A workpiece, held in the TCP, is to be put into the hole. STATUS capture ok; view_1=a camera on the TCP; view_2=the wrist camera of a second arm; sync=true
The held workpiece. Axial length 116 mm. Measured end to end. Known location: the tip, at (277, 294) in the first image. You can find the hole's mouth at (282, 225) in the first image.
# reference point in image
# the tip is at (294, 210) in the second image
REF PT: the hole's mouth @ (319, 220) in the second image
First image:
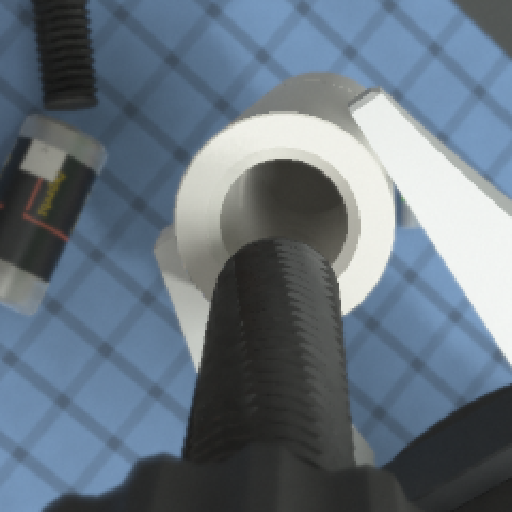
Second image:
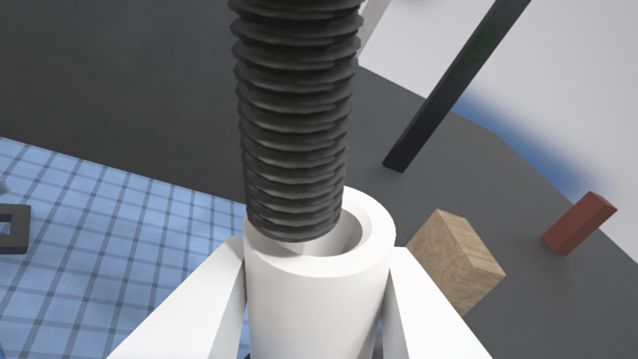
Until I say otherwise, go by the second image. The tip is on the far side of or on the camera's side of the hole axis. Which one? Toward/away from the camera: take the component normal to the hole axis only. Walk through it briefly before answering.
Tip at (294, 210), hole at (319, 220)
Gap along the axis ≈ 8.1 mm
Pushed straight in, it lands at (293, 240)
Its miss has a component of 20.7 px towards the camera
Scale that way ≈ 2.77 px/mm
Offset = 20.7 / 2.77 = 7.5 mm
Final answer: camera's side

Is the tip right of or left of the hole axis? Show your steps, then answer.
Tip at (294, 210), hole at (319, 220)
Gap along the axis ≈ 8.1 mm
Pushed straight in, it lands at (293, 240)
Its miss has a component of 24.9 px left
Scale that way ≈ 4.42 px/mm
Offset = 24.9 / 4.42 = 5.6 mm
Final answer: left

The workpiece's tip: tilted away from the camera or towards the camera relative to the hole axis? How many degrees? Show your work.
Tip at (294, 210)
30 mm back along its center line: (296, 72)
If it were straight, that would be at (298, 64)
The difference has a component of 6.1 px towards the camera
At about 1.69 px/mm, that's 6.1 / 1.69 = 3.6 mm
Its rear end leans asin(3.6 / 30) = 7° that way, so its tip points away from the camera
Final answer: away, 7°

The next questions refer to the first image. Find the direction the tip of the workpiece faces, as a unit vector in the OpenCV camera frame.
[0.06, -0.39, 0.92]

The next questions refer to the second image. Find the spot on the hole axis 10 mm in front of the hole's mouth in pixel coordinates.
(322, 184)

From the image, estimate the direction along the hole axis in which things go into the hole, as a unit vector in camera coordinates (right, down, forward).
[-0.05, 0.86, 0.51]

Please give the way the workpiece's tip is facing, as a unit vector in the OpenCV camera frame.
[-0.05, 0.79, 0.61]

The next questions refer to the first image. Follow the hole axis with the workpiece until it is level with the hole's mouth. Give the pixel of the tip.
(281, 282)

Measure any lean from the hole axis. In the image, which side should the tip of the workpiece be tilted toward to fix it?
Right

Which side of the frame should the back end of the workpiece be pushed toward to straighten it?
Left
